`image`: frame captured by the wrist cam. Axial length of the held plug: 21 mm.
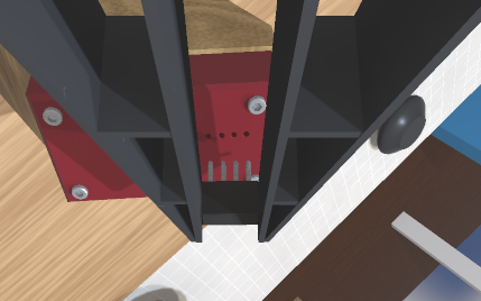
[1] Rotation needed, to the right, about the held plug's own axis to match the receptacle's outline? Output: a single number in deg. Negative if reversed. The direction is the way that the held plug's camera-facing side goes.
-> -1

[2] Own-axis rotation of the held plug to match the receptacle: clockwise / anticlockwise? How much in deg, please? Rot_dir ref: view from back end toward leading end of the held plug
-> Anticlockwise, 1 degree

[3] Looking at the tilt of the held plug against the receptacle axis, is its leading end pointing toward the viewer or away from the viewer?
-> Toward

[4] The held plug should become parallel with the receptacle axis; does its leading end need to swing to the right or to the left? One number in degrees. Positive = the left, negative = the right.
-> 3

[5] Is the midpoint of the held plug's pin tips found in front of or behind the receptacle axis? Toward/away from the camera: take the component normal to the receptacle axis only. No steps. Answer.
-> Behind

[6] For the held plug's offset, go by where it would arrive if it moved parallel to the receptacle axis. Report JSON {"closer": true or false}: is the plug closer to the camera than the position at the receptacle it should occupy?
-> {"closer": false}
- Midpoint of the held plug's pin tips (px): [229, 162]
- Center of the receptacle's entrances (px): [227, 135]
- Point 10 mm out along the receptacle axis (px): [230, 158]
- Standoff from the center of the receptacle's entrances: 5 mm
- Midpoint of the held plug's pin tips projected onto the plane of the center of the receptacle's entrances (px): [228, 150]
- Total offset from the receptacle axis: 5 mm
